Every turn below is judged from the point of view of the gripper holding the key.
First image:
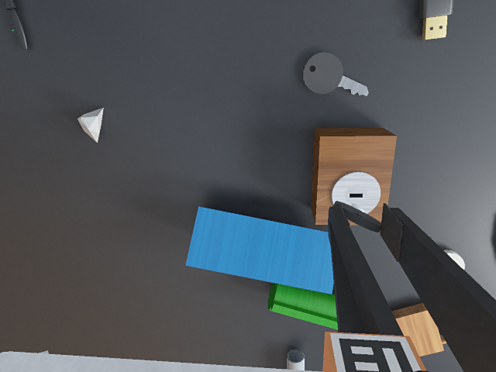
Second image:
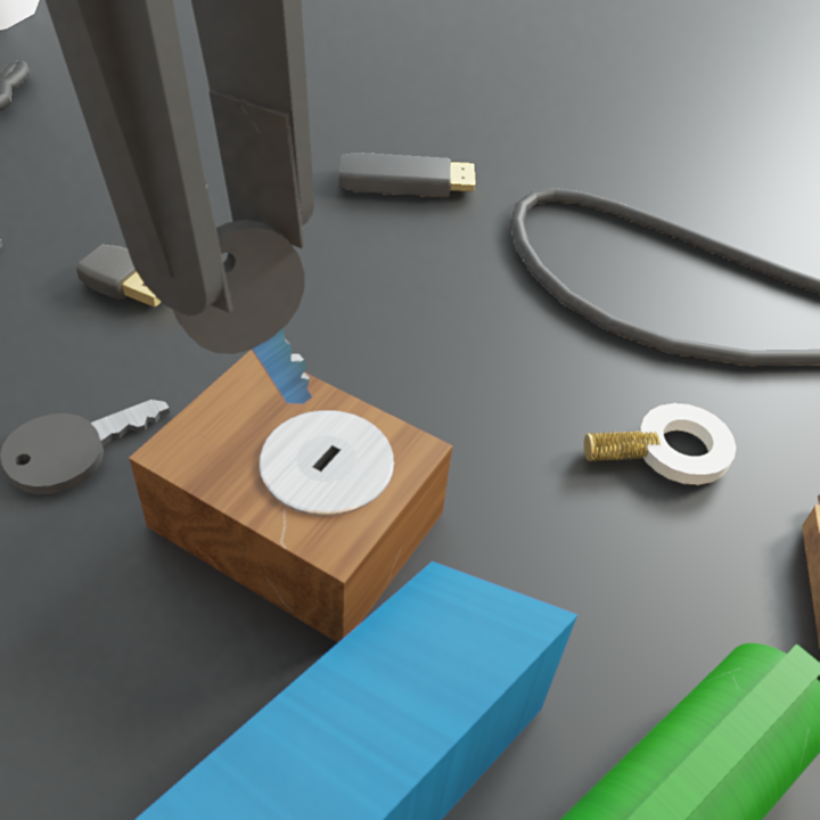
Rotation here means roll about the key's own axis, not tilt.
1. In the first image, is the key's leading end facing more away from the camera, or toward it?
Away
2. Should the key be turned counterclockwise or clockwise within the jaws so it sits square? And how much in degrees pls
Counterclockwise, 25°
